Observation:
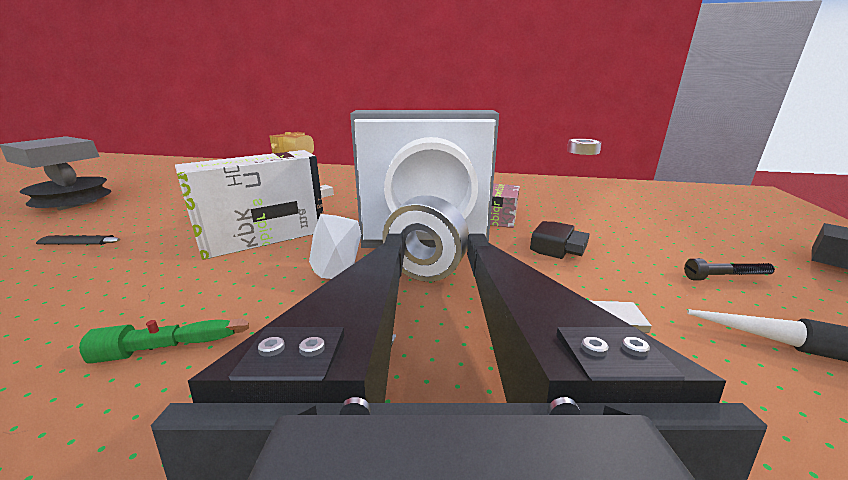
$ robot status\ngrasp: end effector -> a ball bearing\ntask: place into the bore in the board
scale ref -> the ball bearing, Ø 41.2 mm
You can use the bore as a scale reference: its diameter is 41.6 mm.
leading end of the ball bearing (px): (430, 233)
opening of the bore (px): (431, 190)
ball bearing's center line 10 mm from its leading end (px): (423, 241)
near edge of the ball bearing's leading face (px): (428, 195)
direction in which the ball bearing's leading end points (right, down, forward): [0.35, -0.41, 0.84]
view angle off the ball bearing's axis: 31°
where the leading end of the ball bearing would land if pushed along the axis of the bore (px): (429, 226)
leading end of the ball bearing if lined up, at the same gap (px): (431, 195)

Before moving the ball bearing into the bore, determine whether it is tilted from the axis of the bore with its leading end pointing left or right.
right

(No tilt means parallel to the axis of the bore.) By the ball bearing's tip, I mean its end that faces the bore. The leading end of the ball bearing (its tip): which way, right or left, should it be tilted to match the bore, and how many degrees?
Left, 21°

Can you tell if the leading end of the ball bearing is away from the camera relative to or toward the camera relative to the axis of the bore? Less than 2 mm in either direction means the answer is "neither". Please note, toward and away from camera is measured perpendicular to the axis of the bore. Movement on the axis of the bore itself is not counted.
away

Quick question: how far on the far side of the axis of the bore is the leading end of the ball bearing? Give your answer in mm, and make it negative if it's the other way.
20.3
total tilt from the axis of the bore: 21°
